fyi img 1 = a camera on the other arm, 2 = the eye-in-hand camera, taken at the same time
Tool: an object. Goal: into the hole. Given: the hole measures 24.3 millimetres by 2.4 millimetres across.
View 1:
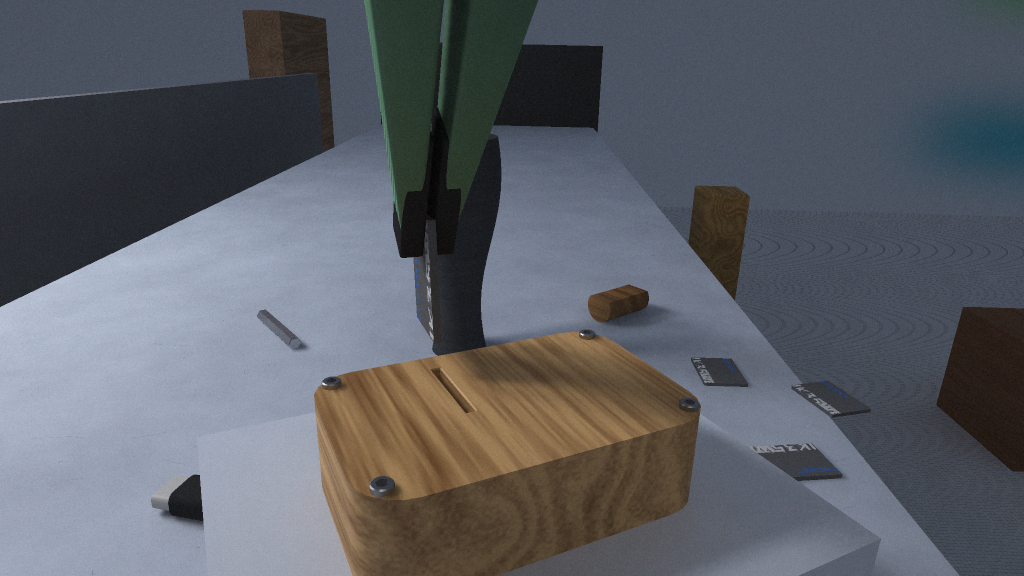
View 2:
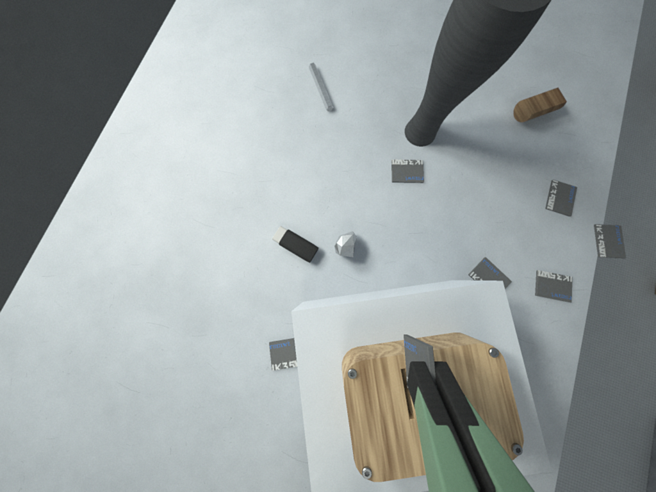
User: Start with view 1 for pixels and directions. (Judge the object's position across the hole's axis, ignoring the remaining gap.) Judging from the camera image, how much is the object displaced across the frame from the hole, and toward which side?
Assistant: 6.0 mm toward the left
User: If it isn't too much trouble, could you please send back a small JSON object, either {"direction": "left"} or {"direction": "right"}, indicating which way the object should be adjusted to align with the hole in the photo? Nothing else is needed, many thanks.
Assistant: {"direction": "right"}
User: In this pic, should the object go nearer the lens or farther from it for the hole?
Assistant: Nearer
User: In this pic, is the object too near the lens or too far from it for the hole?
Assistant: Too far
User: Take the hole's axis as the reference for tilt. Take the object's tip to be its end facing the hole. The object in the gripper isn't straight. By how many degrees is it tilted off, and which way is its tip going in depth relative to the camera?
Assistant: 5°, tip toward the camera
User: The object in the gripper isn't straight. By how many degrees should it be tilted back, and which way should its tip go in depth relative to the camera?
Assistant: 5°, tip away from the camera
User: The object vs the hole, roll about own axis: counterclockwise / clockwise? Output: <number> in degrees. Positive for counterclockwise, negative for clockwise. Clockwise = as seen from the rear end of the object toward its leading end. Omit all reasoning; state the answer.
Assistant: -8
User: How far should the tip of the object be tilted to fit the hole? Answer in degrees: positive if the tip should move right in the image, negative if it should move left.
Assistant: -2°
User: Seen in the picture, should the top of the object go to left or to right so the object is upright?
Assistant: right
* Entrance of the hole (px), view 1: [452, 388]
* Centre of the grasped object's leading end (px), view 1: [428, 329]
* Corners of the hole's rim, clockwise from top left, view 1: [431, 369], [440, 367], [475, 410], [466, 412]
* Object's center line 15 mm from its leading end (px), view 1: [425, 276]
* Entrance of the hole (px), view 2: [407, 393]
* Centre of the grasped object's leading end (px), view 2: [407, 360]
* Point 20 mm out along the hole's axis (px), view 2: [422, 416]
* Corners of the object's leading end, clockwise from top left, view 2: [403, 334], [407, 334], [411, 386], [407, 386]
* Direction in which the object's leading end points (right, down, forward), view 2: [0.02, 0.25, 0.97]
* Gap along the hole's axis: 0.85 cm
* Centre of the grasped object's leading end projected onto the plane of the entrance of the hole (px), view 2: [402, 354]
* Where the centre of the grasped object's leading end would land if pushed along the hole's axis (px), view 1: [429, 357]
